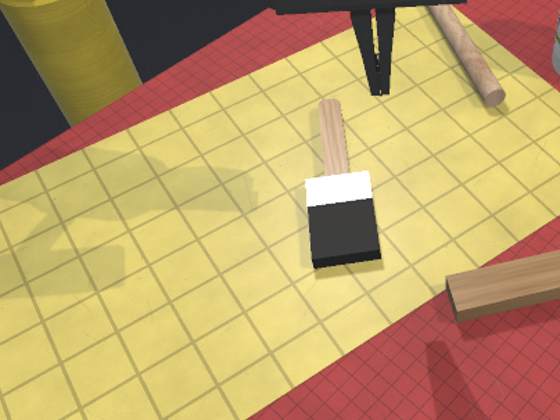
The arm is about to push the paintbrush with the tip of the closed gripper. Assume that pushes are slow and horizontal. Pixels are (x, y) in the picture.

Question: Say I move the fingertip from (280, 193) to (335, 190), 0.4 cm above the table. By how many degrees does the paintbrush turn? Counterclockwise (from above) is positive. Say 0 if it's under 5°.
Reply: 0
